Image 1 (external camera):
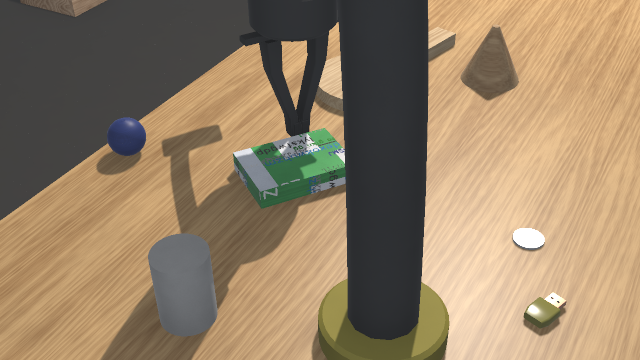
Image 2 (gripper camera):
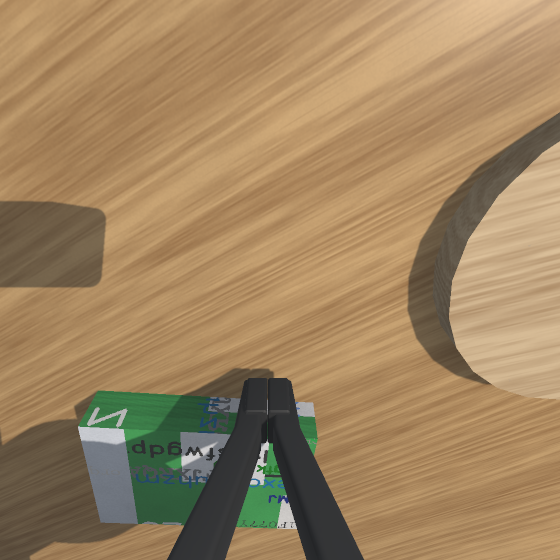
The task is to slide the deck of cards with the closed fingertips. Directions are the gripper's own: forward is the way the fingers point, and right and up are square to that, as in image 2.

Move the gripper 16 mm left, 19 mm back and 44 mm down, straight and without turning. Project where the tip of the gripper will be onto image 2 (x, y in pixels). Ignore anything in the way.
(225, 508)

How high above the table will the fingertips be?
29 mm

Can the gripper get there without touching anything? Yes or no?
No
